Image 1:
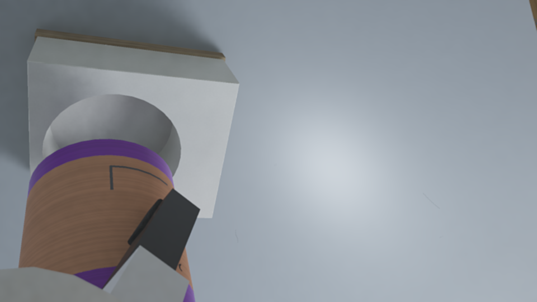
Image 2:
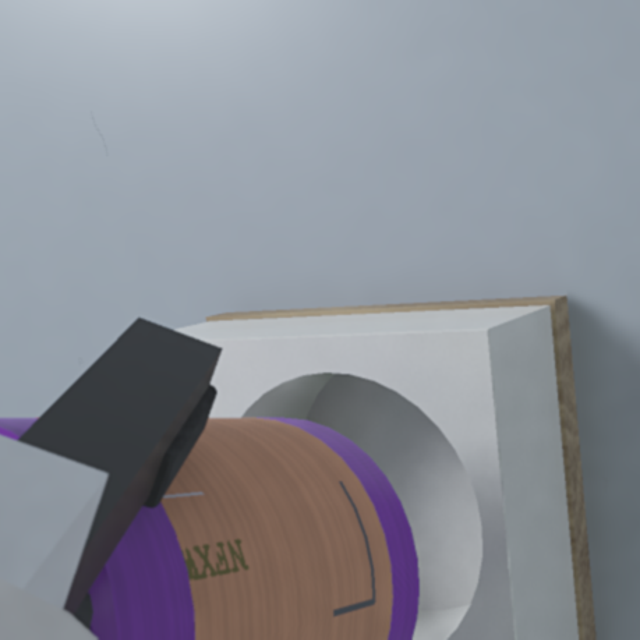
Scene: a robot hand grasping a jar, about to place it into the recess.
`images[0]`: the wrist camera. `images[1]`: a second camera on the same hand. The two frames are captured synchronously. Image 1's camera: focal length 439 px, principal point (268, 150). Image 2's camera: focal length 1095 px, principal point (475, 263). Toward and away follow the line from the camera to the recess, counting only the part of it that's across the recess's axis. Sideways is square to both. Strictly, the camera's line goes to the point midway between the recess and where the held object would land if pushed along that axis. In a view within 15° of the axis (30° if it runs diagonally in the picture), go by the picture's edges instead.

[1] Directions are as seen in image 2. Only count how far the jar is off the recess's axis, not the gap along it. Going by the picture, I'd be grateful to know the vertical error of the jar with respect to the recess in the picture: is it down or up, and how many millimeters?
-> Down, 3 mm
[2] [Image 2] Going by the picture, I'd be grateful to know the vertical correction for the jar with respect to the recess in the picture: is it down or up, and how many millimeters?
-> Up, 3 mm
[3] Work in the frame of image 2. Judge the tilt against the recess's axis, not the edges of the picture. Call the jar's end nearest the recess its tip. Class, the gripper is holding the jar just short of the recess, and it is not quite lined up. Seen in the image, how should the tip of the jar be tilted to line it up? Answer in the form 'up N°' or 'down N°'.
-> up 12°
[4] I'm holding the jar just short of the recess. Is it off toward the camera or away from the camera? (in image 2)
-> It's off toward the camera.
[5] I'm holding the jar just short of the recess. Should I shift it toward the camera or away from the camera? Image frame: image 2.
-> I should shift it away from the camera.
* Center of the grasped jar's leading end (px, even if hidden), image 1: (104, 186)
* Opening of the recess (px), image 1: (115, 154)
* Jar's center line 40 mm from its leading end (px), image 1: (107, 259)
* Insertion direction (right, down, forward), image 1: [-0.31, -0.49, 0.81]
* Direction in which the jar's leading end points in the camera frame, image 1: [-0.28, -0.67, 0.68]
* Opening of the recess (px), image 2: (341, 523)
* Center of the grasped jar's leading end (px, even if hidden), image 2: (286, 576)
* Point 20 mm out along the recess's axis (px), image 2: (292, 553)
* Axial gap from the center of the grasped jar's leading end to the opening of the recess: 31 mm
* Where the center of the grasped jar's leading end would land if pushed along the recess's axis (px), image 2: (362, 527)
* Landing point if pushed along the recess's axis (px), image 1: (104, 153)
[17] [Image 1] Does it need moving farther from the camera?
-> Yes.
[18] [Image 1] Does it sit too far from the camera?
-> No.
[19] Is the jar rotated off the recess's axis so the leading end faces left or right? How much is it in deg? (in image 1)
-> Left, 1°
